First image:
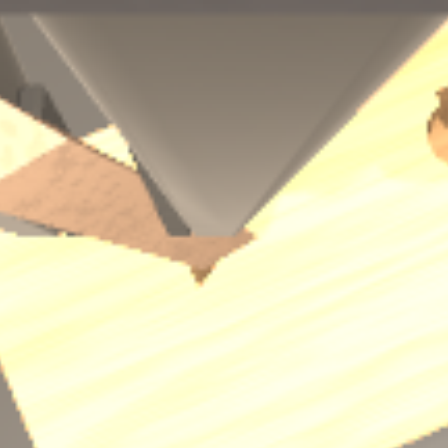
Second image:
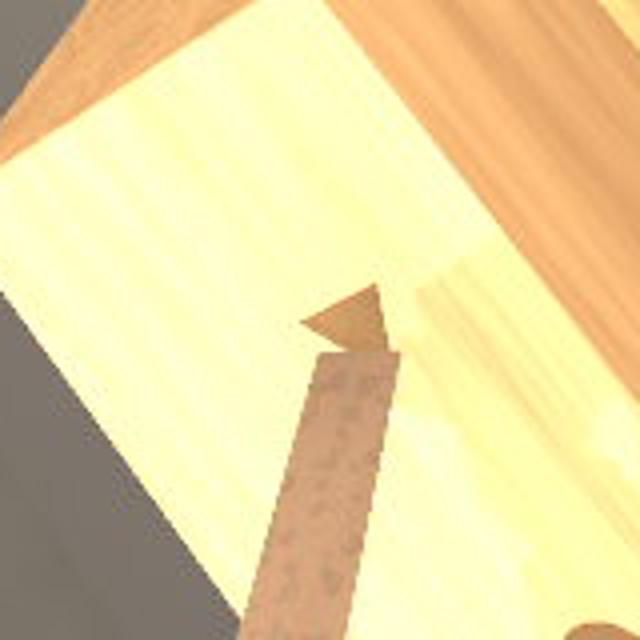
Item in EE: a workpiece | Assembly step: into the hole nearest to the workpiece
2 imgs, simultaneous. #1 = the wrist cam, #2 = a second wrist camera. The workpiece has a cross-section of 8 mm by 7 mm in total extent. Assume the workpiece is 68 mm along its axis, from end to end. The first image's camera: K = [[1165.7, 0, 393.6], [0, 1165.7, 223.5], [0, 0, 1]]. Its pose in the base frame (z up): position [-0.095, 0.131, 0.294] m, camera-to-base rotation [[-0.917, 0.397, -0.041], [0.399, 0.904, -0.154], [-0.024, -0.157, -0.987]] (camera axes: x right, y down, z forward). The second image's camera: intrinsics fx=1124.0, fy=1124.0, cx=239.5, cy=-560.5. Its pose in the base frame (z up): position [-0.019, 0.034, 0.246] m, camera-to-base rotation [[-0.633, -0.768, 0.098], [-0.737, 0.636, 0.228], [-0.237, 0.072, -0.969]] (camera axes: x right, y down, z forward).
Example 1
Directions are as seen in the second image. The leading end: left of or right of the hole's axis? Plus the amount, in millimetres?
right, 1.8 mm
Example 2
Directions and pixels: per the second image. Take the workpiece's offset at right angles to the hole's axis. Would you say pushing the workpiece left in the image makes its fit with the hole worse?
No
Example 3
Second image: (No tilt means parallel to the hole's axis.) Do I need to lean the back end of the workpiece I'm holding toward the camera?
No.
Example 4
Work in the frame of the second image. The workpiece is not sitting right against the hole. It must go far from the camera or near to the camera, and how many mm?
Near to the camera, by 2.0 mm.
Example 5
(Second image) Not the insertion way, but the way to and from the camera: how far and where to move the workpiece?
2.0 mm closer to the camera
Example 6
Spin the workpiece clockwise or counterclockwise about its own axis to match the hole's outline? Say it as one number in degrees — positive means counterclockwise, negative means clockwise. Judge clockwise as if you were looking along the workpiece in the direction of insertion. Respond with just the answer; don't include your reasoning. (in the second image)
24
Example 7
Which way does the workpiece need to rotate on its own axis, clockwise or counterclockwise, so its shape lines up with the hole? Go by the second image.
counterclockwise
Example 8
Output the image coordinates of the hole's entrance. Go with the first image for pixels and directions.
[204, 243]
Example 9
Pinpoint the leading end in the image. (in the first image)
[222, 237]
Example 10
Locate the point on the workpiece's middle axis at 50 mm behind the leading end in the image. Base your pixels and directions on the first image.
[91, 180]
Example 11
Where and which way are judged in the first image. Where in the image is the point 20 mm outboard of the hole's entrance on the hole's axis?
[177, 235]
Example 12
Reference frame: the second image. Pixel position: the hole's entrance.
[356, 328]
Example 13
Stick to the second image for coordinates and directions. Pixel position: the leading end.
[366, 377]
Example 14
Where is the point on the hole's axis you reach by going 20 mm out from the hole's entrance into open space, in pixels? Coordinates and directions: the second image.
[298, 564]
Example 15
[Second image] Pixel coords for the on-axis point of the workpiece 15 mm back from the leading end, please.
[329, 540]
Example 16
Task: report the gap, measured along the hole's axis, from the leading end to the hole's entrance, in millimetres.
2.2 mm
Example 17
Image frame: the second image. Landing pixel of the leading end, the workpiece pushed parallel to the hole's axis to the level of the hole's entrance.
[371, 355]
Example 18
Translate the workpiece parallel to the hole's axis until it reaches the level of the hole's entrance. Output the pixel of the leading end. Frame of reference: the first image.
[225, 238]
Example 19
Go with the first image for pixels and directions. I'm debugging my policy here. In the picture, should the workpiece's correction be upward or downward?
Downward
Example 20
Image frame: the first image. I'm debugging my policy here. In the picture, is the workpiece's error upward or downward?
Upward
